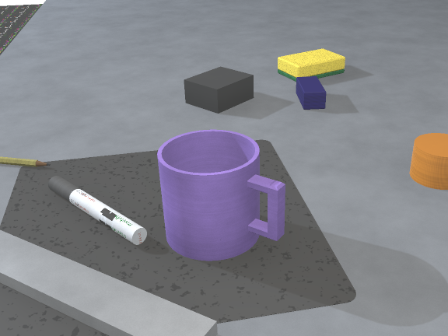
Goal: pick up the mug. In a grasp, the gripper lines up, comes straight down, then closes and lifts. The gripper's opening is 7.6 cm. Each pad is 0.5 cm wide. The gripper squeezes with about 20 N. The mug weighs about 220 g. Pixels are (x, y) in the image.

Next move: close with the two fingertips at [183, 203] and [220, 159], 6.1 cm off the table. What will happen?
It's held firmly, and lifts cleanly.
